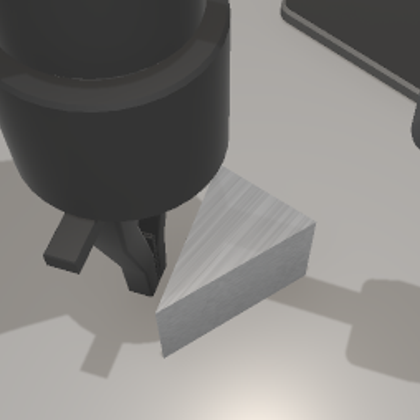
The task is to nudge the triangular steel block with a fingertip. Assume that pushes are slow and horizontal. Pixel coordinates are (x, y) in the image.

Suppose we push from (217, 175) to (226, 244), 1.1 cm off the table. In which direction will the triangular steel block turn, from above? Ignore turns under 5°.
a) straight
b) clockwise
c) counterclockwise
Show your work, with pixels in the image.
In the image, it goes mostly down.
The center of mass is at (230, 258). Projected to the push's height, it's at (230, 269).
The push's line passes through the center of mass.
Pushing down, through the center of mass, slides it with almost no turn.
Answer: a
